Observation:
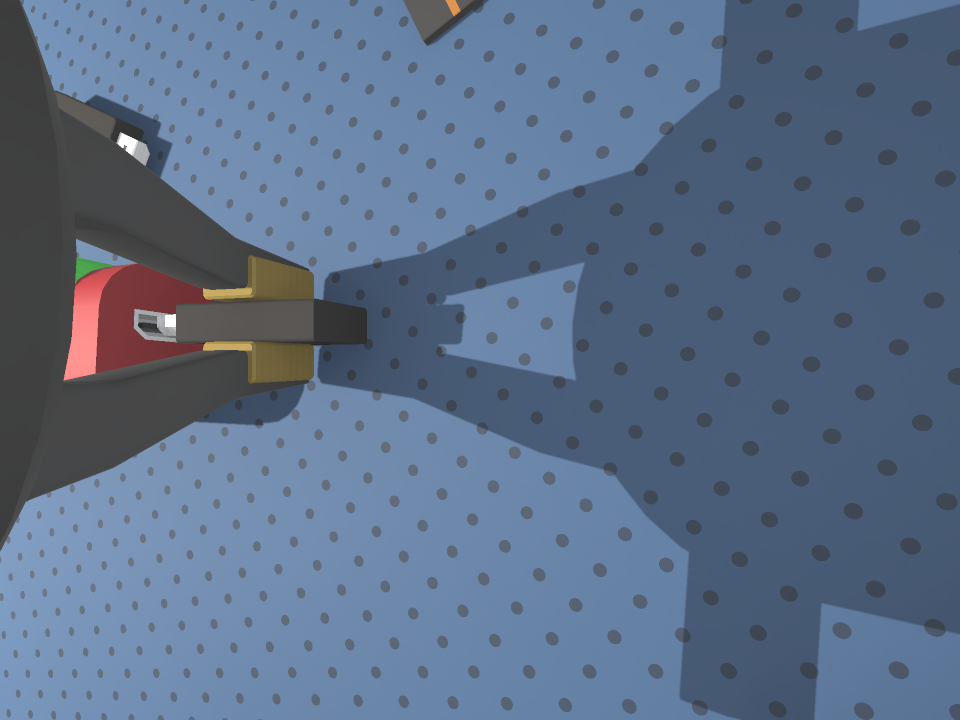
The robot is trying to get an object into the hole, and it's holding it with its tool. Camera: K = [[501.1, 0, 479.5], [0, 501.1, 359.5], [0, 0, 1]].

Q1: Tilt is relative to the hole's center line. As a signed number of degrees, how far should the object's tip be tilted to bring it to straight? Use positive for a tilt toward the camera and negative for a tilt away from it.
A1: -5.2°
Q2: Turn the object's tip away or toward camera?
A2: away
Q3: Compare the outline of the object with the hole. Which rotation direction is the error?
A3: Counterclockwise
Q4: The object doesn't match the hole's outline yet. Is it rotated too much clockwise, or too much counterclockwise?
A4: It's rotated too much counterclockwise.
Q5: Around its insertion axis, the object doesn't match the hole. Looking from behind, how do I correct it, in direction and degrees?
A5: Clockwise by 3.0°
